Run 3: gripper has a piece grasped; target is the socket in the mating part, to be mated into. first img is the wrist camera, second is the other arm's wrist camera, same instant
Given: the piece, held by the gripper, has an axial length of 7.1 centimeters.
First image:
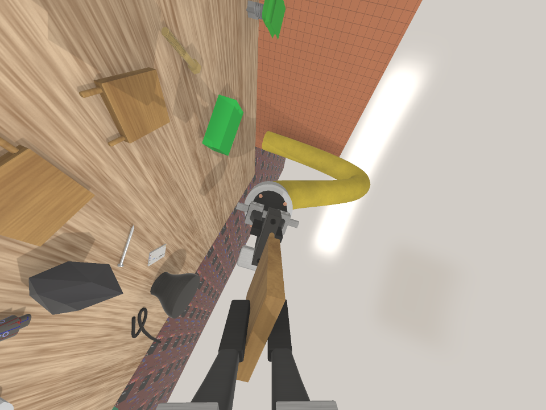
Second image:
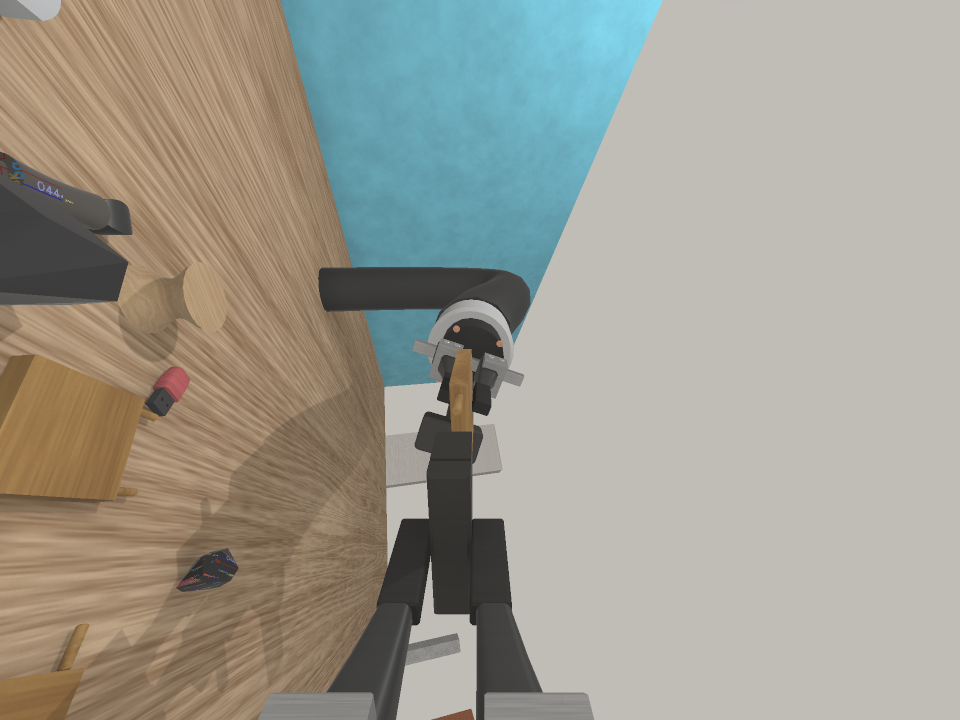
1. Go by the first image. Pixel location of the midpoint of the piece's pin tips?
(263, 256)
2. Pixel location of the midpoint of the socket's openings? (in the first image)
(266, 241)
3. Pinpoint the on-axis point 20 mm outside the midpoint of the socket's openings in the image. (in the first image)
(265, 252)
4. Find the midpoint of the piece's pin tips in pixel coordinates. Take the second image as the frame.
(458, 456)
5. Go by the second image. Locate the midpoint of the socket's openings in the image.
(455, 495)
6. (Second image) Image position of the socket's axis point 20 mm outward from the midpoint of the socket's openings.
(459, 462)
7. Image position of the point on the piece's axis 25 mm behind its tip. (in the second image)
(461, 425)
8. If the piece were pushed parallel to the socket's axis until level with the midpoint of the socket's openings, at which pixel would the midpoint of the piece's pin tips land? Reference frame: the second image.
(454, 486)
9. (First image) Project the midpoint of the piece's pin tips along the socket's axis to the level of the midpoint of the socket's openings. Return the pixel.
(264, 245)
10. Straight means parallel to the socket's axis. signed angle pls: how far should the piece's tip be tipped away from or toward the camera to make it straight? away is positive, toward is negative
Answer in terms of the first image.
+2°
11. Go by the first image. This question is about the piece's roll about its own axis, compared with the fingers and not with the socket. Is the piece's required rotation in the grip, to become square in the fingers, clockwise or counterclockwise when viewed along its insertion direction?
Counterclockwise
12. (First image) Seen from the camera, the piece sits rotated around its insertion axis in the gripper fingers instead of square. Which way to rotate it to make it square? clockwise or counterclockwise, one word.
counterclockwise
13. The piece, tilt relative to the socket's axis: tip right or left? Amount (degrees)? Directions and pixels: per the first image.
0 degrees
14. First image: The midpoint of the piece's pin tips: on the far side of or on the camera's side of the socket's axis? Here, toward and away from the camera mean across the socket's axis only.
far side
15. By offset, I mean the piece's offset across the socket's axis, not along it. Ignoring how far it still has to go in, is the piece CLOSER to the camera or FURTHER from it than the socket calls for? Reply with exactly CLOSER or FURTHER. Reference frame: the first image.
FURTHER
